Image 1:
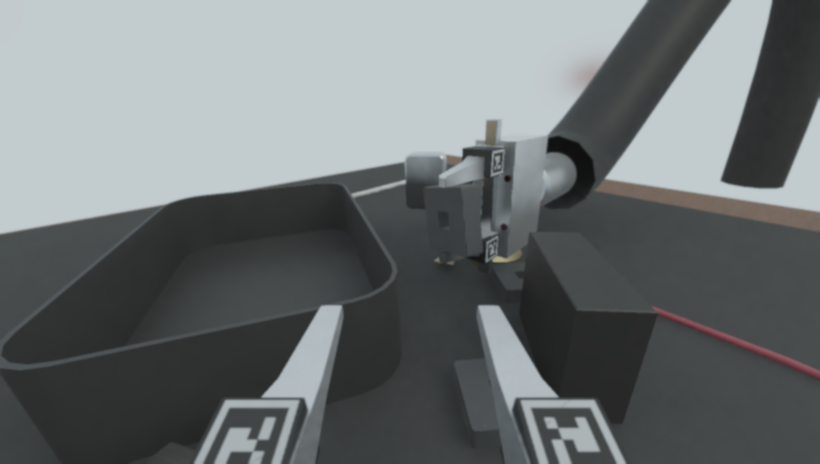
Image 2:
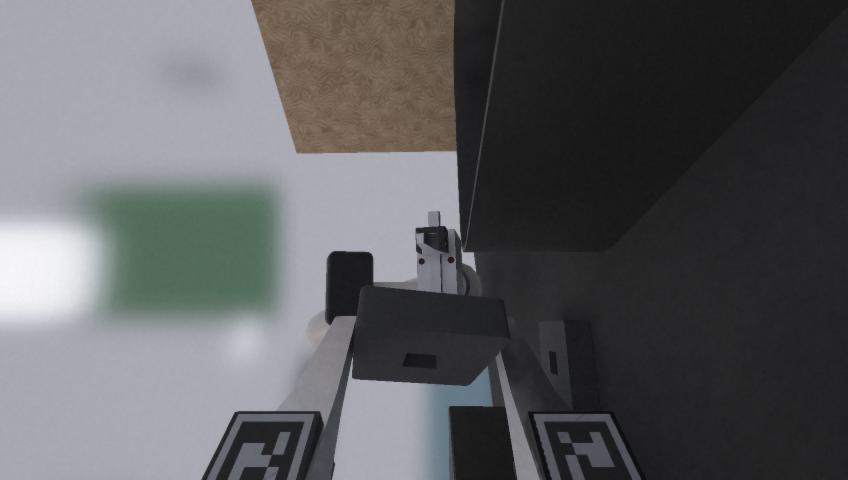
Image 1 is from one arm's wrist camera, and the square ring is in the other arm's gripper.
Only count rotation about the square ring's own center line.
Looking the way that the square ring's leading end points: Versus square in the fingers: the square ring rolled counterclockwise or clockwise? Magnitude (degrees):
Clockwise, 11 deg
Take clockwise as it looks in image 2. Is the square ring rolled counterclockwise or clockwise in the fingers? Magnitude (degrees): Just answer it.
Clockwise, 11 deg
